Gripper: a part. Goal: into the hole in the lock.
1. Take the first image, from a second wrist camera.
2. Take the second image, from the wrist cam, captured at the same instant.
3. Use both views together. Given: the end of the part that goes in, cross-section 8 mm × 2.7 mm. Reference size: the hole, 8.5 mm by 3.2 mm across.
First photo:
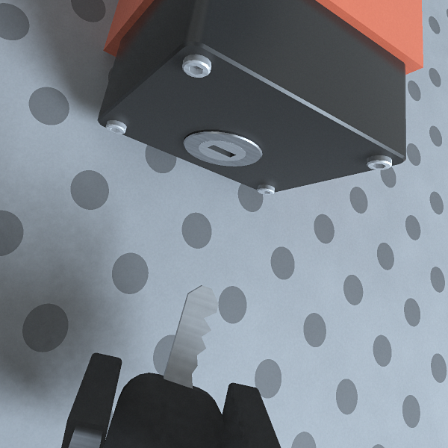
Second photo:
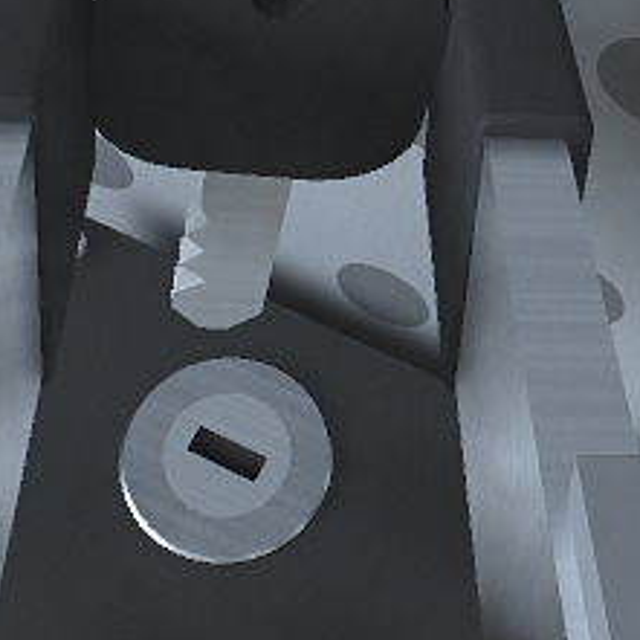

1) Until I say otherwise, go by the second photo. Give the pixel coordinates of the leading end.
(213, 315)
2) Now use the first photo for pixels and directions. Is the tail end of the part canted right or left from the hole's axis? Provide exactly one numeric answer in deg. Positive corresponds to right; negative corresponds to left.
-6.7
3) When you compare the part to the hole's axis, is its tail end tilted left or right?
Left
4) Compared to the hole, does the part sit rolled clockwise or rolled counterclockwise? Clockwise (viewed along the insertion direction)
Counterclockwise
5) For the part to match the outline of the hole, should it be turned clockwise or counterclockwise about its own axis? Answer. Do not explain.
Clockwise
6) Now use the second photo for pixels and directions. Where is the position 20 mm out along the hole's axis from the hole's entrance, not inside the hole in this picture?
(228, 376)
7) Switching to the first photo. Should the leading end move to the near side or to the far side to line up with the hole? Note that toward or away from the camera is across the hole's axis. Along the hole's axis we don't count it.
Far side
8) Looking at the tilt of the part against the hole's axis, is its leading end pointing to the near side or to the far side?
Near side
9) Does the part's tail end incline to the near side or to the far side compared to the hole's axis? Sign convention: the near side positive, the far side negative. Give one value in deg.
-5.3
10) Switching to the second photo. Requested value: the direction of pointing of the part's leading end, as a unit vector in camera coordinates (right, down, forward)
[-0.20, 0.71, 0.67]
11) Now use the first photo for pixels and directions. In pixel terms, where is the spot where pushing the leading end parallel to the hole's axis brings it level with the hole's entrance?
(228, 148)
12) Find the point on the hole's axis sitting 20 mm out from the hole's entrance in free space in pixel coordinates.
(211, 215)
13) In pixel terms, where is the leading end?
(206, 286)
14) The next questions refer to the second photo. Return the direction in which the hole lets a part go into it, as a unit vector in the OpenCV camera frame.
[-0.11, 0.64, 0.76]
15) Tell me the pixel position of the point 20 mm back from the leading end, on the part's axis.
(240, 181)
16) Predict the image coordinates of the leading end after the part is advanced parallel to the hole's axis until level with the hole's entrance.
(212, 480)
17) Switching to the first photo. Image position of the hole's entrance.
(221, 151)
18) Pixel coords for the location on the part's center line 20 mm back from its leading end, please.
(183, 368)
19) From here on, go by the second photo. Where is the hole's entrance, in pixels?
(227, 453)
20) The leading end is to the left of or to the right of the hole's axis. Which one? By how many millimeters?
2 mm left
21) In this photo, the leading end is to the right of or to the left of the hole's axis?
Left
